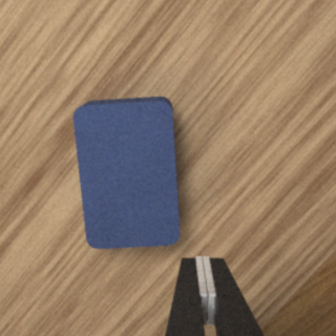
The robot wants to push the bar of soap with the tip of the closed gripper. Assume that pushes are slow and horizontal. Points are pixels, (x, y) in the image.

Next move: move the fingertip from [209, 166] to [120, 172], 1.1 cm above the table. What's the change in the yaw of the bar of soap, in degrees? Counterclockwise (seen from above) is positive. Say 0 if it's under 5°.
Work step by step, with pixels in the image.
In the image, it goes mostly left.
The center of mass is at [129, 171].
The push's line passes through the center of mass.
Pushing left, through the center of mass, slides it with almost no turn.
Answer: 0
